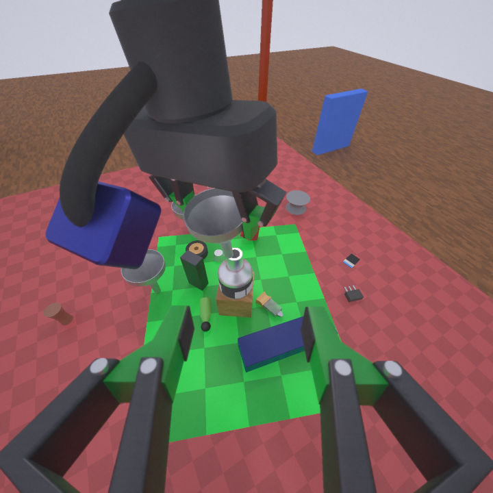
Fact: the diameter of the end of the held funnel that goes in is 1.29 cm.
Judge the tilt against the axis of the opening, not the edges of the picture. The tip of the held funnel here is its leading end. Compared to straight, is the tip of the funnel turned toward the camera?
No
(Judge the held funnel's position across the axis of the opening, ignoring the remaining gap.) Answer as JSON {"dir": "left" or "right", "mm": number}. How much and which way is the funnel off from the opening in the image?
{"dir": "left", "mm": 6.5}
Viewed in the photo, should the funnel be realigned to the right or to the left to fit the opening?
Right
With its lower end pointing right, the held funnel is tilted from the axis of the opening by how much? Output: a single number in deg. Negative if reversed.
6
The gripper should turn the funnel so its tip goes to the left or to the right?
So the tip goes to the left.
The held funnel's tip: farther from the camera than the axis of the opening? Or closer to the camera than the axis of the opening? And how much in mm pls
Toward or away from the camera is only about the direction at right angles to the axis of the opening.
9.2 mm closer
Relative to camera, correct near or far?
Far
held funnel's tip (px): (229, 254)
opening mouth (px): (234, 253)
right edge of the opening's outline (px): (240, 253)
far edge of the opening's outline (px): (234, 249)
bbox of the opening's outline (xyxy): [228, 249, 240, 258]
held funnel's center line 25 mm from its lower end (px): (225, 242)
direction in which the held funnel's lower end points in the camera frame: [0.08, 0.56, 0.82]
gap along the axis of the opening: 10.4 mm
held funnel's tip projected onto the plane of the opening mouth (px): (229, 260)
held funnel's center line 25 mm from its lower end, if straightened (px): (228, 241)
